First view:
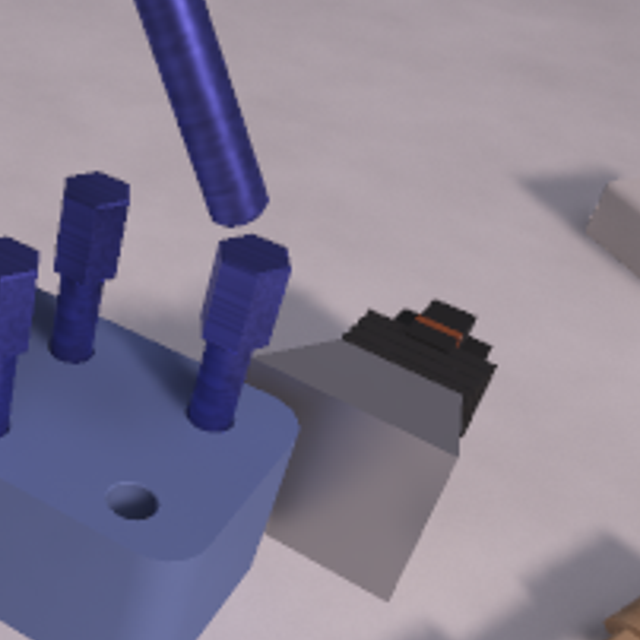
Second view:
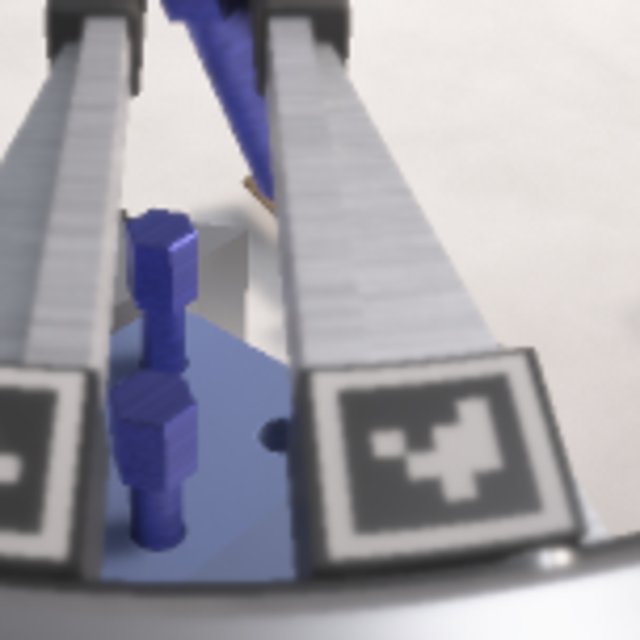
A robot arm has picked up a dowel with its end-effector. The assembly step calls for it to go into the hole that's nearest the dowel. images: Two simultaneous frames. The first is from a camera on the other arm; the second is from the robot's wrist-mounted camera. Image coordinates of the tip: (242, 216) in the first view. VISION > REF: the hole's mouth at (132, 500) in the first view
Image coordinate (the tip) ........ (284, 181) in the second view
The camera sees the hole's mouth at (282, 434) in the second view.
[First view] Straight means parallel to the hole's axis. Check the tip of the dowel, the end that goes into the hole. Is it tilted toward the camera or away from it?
Toward the camera
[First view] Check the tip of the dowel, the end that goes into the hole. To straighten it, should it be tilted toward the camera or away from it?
Away from it
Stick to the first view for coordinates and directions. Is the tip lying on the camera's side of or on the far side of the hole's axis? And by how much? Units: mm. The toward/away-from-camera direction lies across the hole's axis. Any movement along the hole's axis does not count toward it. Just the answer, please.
Far side, 4 mm
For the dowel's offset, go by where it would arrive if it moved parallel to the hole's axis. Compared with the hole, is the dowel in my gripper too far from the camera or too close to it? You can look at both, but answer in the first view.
It's too far from the camera.
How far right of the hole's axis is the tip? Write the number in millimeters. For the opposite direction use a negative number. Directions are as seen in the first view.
6
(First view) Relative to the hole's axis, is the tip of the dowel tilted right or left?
Right
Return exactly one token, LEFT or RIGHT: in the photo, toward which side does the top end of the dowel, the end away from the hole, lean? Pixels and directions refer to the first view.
LEFT
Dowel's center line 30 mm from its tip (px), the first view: (174, 17)
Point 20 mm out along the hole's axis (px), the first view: (152, 414)
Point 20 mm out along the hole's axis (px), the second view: (287, 364)
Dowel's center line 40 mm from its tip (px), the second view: (230, 47)
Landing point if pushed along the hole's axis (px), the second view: (272, 408)
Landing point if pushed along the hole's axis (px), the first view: (169, 493)
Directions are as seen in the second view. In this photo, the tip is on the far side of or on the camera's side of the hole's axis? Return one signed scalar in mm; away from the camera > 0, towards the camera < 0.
7
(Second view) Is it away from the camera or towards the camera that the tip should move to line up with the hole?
Towards
